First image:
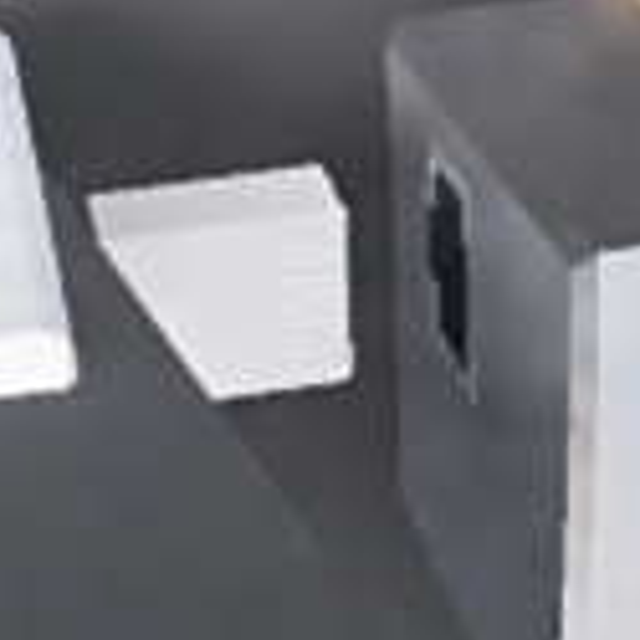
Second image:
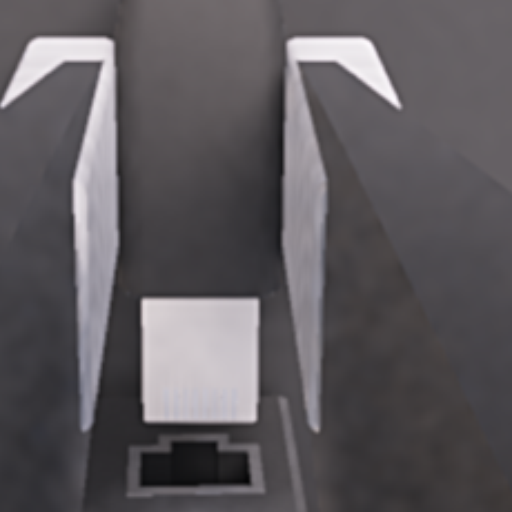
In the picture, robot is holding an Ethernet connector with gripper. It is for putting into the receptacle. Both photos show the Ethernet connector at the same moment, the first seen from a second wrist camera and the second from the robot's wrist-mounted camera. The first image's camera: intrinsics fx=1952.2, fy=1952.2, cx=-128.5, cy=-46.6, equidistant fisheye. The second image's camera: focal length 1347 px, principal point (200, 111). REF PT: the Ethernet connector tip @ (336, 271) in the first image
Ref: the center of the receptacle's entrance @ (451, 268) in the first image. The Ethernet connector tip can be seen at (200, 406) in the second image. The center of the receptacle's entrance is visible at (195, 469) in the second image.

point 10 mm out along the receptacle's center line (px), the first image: (295, 291)
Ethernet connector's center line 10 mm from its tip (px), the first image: (178, 293)
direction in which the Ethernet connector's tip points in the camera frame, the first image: [0.99, -0.12, -0.04]
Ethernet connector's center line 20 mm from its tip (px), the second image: (200, 231)
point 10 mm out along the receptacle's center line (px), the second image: (194, 386)
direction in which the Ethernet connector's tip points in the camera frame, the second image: [0.00, 0.95, 0.31]
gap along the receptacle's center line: 7 mm
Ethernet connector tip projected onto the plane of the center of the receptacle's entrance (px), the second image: (200, 464)
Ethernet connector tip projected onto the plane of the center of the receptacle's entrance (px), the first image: (447, 254)
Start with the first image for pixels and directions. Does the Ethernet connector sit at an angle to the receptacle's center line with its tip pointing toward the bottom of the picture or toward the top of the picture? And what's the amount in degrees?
0°
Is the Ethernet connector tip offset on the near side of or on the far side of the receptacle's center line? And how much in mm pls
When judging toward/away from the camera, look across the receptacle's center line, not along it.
0 mm
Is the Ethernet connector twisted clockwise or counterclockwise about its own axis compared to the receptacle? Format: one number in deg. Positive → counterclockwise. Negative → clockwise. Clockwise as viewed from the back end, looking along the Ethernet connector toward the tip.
-2
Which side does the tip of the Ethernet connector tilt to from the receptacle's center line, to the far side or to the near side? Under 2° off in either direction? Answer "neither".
neither
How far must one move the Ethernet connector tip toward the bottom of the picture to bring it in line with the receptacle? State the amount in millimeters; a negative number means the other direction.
1
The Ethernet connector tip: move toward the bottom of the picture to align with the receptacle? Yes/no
yes
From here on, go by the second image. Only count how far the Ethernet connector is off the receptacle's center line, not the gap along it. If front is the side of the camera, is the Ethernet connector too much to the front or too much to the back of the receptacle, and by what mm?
Too much to the back, 1 mm.
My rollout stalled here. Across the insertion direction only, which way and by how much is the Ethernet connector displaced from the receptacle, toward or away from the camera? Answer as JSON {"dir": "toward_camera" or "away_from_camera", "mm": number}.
{"dir": "away_from_camera", "mm": 1}
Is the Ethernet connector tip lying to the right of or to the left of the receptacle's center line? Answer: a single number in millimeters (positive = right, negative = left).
1
